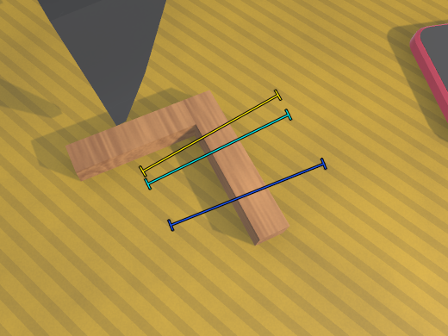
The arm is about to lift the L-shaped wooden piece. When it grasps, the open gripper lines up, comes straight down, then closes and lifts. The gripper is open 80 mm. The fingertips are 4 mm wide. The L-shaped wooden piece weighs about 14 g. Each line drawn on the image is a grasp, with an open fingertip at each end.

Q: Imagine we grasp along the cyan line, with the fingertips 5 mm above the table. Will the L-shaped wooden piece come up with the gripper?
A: Yes
